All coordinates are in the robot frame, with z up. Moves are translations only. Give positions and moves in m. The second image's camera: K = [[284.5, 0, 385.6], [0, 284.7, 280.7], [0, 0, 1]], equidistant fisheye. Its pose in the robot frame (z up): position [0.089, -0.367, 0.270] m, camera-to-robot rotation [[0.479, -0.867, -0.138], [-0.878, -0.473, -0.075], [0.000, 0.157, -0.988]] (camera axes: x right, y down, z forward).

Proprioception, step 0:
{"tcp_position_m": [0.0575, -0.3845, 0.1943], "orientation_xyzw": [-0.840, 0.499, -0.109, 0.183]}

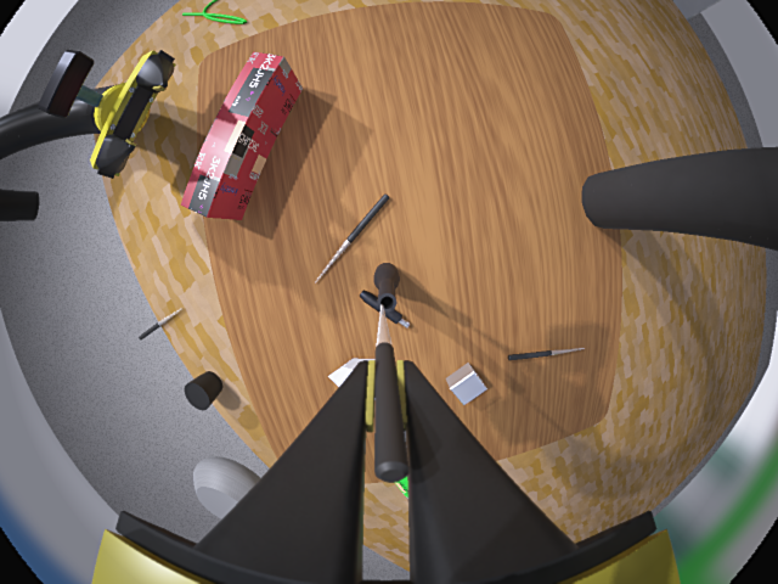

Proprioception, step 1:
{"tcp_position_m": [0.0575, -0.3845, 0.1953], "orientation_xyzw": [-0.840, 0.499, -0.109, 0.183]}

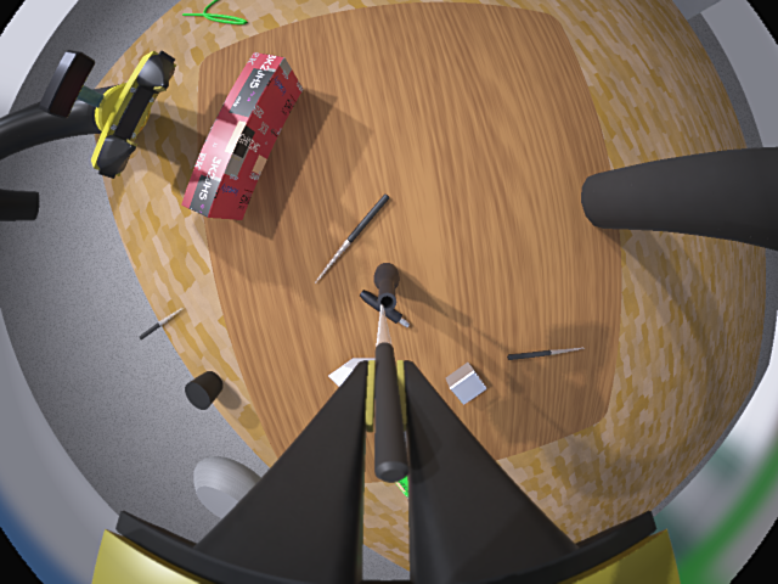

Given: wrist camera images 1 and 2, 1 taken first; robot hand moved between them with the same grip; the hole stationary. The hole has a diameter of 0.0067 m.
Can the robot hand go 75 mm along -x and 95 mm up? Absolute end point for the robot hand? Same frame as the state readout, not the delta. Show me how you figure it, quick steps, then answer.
Now at [0.0575, -0.3845, 0.1953]
Move by [-0.0750, 0.0000, 0.0950]
x: 0.0575 - 0.0750 = -0.0175
y: -0.3845 + 0.0000 = -0.3845
z: 0.1953 + 0.0950 = 0.2903
Answer: [-0.0175, -0.3845, 0.2903]
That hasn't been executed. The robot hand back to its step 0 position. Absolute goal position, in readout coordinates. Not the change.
[0.0575, -0.3845, 0.1943]
